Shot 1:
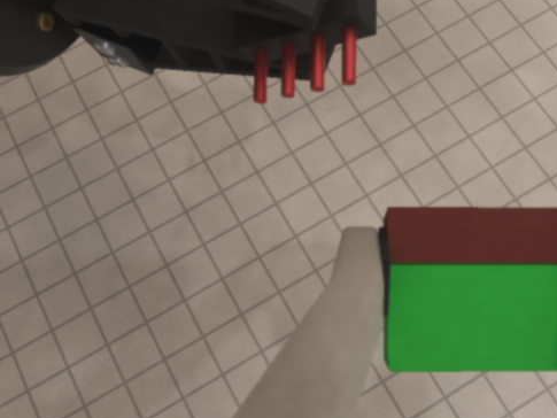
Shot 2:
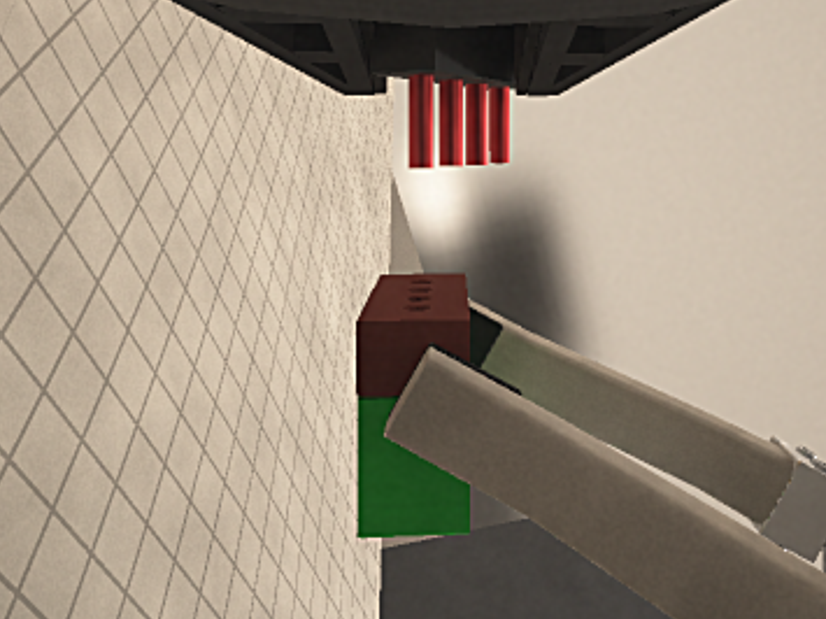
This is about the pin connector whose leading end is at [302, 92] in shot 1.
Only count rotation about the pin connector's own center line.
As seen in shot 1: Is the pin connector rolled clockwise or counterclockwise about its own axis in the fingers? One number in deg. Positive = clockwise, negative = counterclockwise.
-27.8
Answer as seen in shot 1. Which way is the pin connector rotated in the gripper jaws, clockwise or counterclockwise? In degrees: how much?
27.8° counterclockwise
